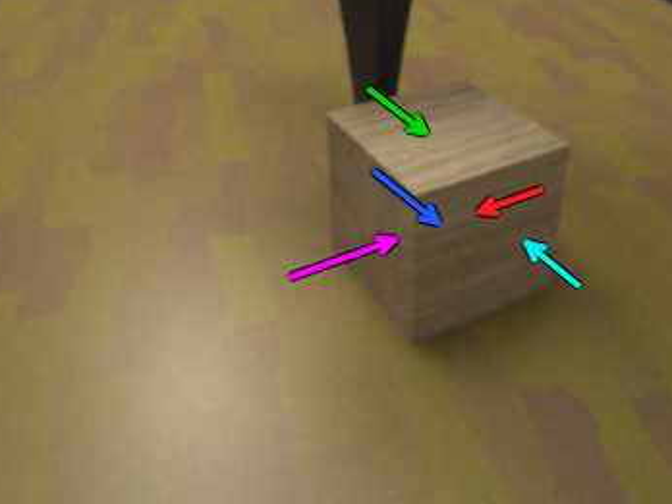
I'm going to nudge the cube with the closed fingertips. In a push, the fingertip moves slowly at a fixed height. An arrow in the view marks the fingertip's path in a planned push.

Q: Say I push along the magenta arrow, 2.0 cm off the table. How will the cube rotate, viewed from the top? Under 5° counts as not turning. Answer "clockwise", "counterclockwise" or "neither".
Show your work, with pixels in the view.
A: The push goes from (291, 276) to (394, 240).
In the view, it goes mostly right.
The center of mass is at (440, 201). Projected to the push's height, it's at (439, 222).
The push's line passes through the center of mass.
Pushing right, through the center of mass, slides it with almost no turn.
Answer: neither
